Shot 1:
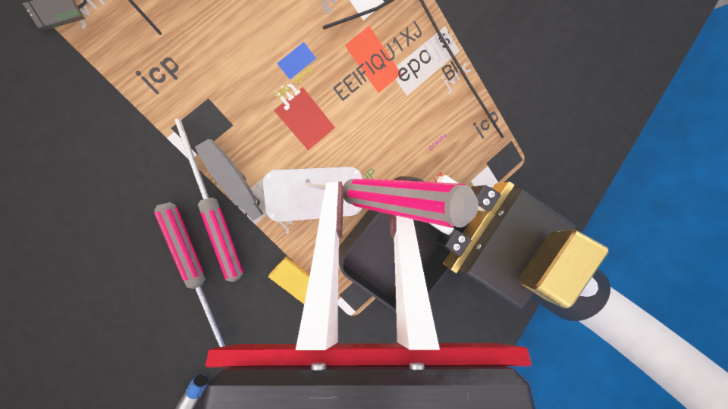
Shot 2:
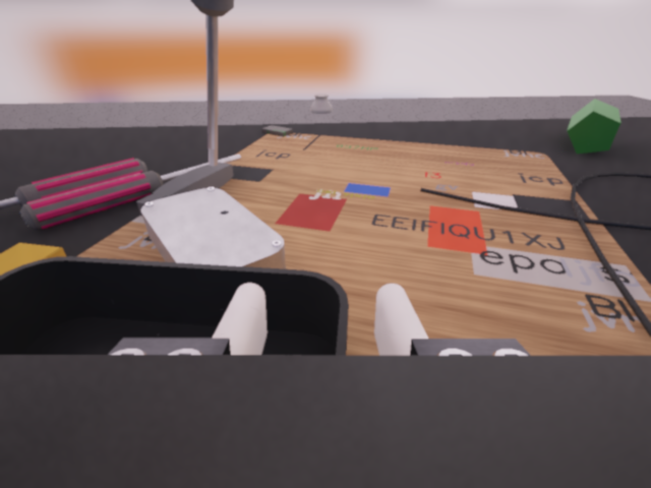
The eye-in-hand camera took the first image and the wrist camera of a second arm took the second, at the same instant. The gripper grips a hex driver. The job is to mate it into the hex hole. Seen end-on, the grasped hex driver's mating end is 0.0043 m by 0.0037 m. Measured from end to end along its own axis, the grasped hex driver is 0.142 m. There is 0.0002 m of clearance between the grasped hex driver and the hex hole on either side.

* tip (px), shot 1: (306, 185)
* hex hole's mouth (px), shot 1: (307, 181)
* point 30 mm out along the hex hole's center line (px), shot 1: (308, 184)
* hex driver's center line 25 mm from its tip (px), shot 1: (319, 186)
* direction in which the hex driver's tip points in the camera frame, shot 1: [-0.57, -0.11, 0.81]
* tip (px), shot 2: (213, 164)
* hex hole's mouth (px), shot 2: (224, 212)
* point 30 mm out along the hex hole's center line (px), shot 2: (215, 156)
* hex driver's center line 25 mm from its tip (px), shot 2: (212, 117)
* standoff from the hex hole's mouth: 0.026 m
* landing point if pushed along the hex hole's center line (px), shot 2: (221, 212)
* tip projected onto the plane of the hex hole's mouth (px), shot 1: (306, 182)
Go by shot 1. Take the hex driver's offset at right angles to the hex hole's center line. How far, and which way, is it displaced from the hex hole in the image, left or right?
1 mm left
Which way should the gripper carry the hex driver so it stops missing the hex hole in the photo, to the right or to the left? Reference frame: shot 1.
It should carry it to the right.
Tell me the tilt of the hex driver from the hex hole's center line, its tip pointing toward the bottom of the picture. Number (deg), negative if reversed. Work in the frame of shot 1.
1
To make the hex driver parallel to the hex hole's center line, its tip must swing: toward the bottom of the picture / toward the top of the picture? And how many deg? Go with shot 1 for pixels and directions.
1 degree up
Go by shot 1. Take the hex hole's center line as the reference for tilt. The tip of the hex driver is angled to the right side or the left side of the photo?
It is angled to the left side.
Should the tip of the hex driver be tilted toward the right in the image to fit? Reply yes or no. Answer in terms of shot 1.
yes
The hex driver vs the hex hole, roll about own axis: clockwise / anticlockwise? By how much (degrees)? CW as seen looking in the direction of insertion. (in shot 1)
Hard to tell from this view: somewhere between 11 degrees clockwise and 36 degrees anticlockwise. I'd look again from closer, or from another side.
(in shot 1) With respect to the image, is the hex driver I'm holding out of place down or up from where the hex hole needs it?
down
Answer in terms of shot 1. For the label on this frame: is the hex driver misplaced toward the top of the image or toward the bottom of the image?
Bottom
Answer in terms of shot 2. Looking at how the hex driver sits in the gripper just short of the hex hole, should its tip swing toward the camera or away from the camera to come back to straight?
Its tip should swing 21° toward the camera.
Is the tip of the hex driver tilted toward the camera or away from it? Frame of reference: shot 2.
away
